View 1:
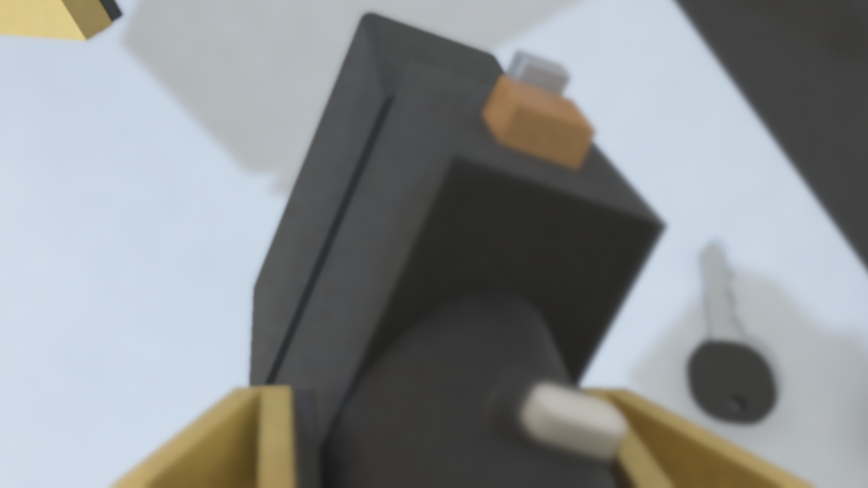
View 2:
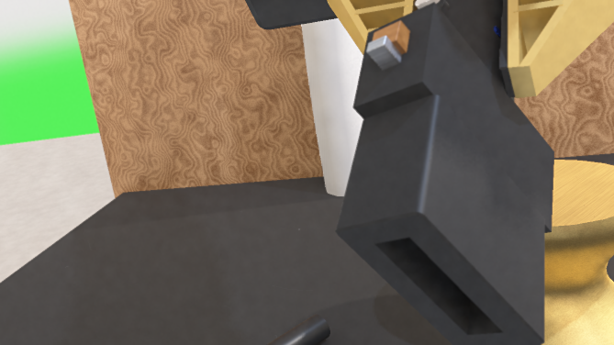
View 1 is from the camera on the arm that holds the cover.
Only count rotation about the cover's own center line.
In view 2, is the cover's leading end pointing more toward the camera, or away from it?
toward
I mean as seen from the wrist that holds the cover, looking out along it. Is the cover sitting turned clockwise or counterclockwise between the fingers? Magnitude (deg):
19 deg clockwise
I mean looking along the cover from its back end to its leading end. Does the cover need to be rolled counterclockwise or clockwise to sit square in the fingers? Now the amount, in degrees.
19 deg counterclockwise
